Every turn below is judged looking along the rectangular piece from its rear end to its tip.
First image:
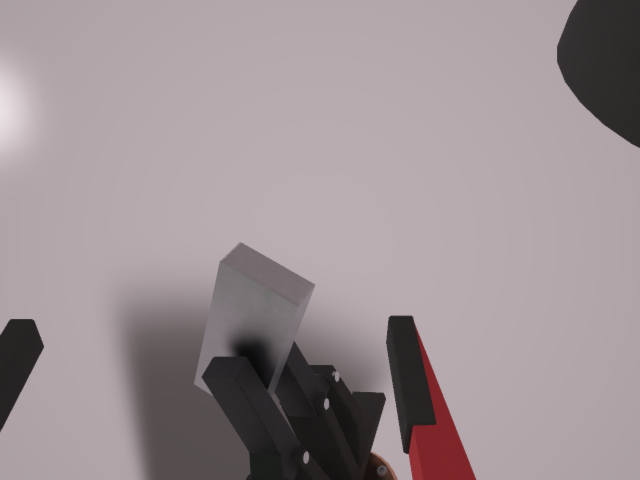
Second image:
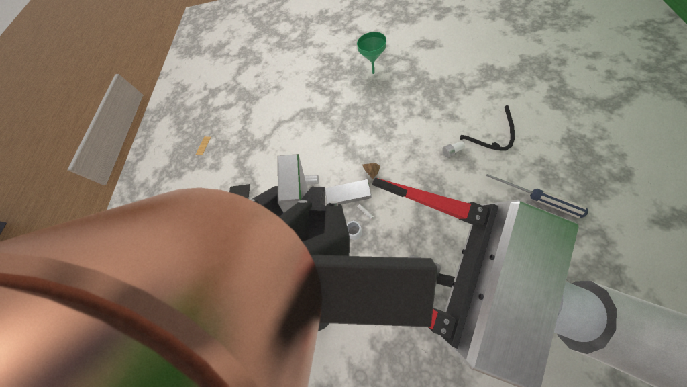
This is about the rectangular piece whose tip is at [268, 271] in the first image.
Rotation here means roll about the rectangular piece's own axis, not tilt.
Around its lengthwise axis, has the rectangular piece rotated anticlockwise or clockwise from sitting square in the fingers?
Anticlockwise
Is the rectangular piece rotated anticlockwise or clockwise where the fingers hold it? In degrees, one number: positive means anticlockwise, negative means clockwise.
+8
